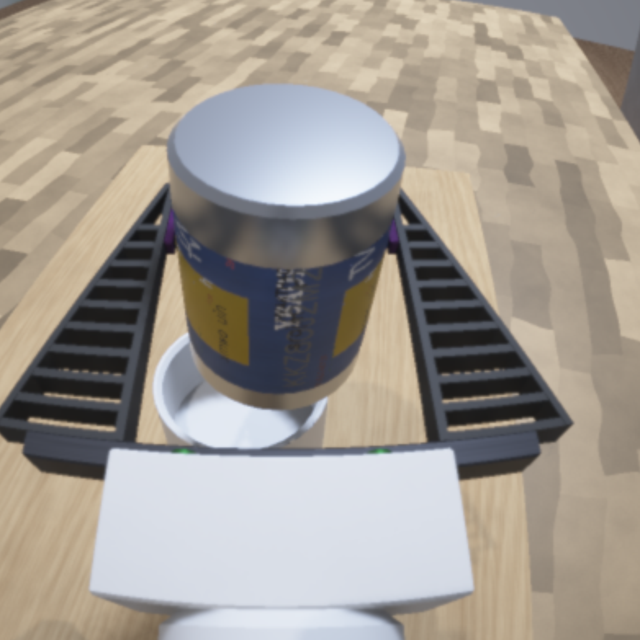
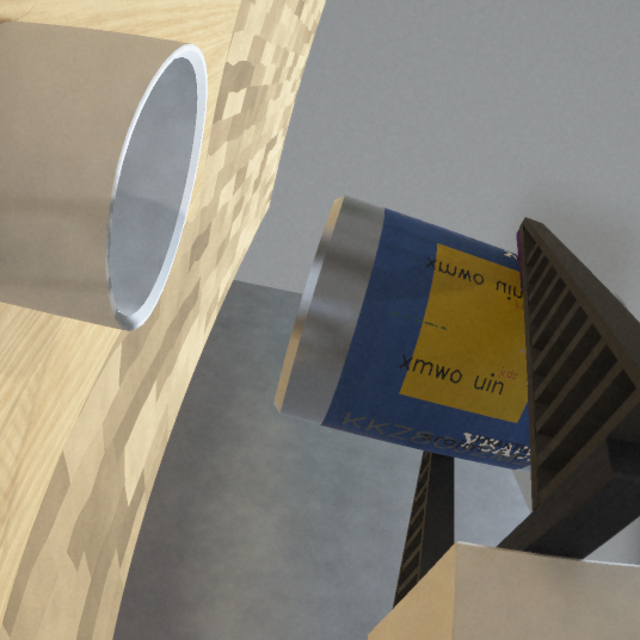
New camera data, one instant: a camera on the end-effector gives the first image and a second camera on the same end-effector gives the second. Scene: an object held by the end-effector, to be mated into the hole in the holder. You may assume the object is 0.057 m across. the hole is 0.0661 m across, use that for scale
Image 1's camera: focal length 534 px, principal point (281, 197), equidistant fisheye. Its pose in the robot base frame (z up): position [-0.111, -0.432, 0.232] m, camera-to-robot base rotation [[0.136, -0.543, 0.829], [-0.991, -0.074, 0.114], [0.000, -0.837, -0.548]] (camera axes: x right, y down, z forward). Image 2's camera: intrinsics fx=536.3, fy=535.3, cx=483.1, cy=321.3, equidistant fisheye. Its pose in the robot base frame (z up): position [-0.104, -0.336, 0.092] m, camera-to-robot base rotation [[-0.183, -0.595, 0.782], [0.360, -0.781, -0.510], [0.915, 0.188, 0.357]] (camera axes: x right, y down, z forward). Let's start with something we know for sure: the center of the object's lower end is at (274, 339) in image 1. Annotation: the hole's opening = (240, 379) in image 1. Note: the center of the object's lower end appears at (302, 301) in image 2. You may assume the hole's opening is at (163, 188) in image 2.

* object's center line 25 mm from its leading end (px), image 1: (277, 291)
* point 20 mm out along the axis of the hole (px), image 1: (237, 348)
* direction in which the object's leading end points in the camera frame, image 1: [-0.04, 0.78, 0.62]
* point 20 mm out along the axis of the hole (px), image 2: (236, 202)
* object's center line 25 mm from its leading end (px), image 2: (395, 329)
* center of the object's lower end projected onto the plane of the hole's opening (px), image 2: (143, 268)
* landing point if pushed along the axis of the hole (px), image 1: (275, 409)
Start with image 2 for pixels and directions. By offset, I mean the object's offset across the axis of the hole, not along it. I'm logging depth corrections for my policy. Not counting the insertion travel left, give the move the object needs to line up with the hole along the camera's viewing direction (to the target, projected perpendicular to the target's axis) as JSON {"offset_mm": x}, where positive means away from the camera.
{"offset_mm": 2.5}
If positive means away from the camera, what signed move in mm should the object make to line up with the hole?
+2.5 mm
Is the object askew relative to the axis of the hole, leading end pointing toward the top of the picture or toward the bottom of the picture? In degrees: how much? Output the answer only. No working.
5° up
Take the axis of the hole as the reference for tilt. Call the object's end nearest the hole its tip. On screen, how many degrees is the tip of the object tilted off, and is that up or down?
5°, up
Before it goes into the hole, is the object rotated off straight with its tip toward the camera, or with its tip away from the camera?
It's rotated with its tip away from the camera.
